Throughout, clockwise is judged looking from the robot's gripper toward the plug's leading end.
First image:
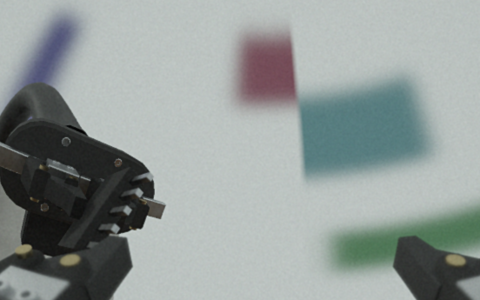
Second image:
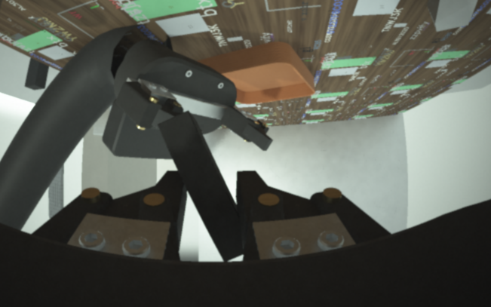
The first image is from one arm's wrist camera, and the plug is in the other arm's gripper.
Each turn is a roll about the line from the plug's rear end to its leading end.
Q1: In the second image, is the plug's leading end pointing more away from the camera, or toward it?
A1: away

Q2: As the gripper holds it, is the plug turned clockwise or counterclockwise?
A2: counterclockwise

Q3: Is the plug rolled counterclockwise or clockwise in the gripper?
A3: counterclockwise
